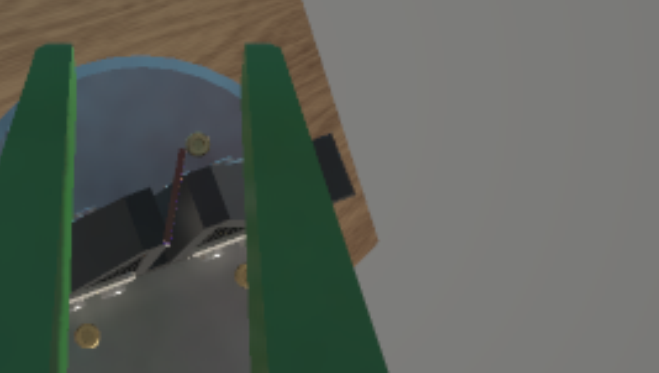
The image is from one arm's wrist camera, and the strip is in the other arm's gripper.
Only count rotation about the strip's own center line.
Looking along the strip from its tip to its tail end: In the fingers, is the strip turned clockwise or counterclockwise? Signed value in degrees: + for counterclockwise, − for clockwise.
-30
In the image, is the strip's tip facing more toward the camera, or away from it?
toward
